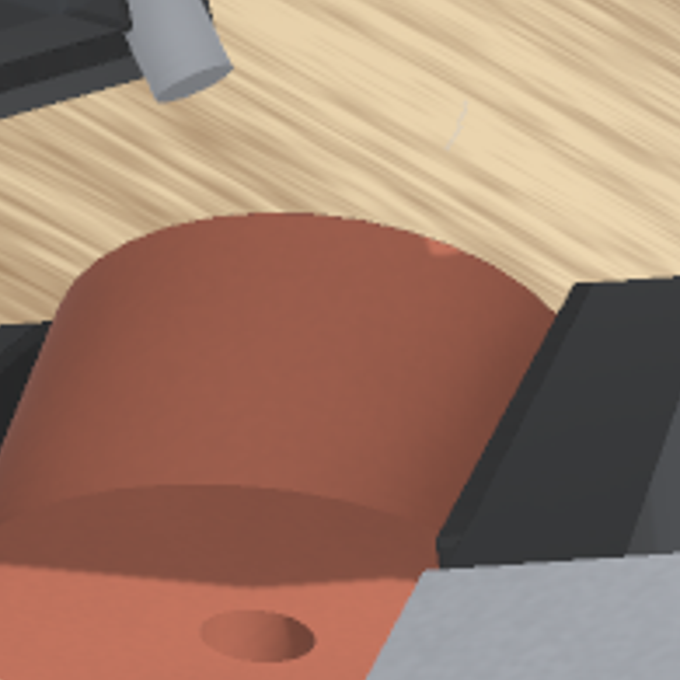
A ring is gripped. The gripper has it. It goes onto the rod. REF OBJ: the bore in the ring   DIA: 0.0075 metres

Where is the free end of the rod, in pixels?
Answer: (194, 83)
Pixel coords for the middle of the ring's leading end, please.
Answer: (328, 370)
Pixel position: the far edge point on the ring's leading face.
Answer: (309, 500)
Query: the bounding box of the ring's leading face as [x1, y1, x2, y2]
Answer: [56, 210, 587, 503]
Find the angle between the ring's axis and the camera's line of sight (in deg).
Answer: 58°
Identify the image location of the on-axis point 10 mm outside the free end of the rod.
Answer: (248, 194)
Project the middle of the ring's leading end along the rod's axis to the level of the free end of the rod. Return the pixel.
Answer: (186, 76)
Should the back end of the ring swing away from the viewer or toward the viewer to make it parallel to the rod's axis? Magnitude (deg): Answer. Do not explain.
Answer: away, 34°
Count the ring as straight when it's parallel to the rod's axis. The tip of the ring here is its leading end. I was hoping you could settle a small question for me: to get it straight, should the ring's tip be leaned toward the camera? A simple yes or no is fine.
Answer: Yes
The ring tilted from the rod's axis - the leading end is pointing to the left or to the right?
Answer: right
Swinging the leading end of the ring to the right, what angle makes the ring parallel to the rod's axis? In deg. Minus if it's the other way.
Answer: -32
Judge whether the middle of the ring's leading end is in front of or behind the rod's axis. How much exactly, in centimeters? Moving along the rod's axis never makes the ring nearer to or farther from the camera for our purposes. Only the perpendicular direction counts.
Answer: in front, 0.32 cm
